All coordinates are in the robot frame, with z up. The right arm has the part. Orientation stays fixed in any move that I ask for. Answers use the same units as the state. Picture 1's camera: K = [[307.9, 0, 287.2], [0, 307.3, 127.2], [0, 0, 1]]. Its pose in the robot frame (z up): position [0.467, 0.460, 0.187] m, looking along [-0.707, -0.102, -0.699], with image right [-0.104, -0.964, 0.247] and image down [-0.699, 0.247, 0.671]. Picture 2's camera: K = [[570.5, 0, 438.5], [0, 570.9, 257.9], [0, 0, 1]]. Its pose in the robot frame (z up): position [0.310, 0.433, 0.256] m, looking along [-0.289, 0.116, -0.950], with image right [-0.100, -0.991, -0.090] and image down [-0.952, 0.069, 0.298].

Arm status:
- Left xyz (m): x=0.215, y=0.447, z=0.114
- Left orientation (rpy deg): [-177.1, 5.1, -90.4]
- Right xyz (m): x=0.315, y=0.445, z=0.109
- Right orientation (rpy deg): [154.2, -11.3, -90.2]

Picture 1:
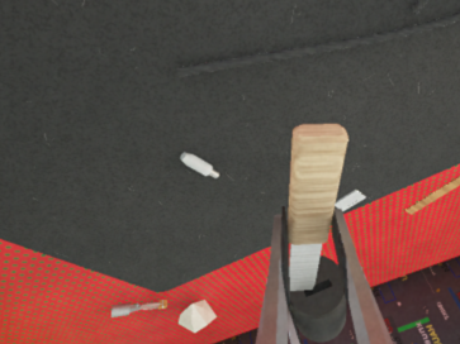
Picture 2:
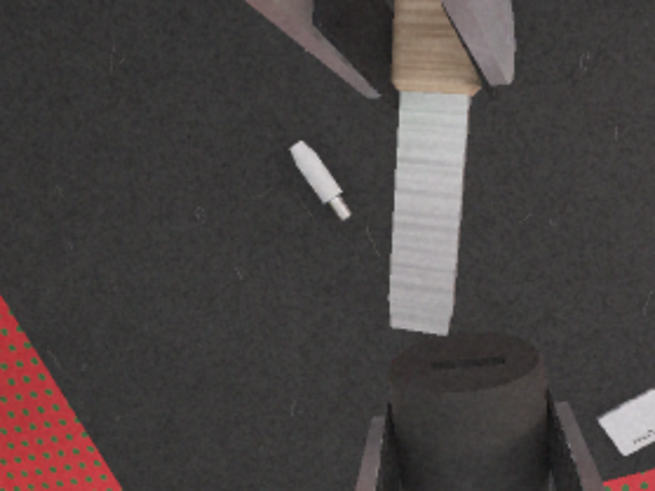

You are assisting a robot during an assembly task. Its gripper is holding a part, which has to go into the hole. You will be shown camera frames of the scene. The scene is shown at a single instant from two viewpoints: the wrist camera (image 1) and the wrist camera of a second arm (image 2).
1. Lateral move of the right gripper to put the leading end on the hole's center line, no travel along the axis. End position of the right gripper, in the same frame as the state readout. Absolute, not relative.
x=0.315, y=0.433, z=0.107
